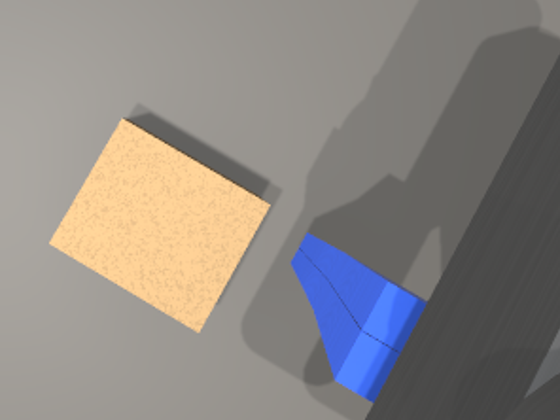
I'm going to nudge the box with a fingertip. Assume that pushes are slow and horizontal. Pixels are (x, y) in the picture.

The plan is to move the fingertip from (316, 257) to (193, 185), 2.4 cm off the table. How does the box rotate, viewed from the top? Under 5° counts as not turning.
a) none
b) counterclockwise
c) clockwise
b
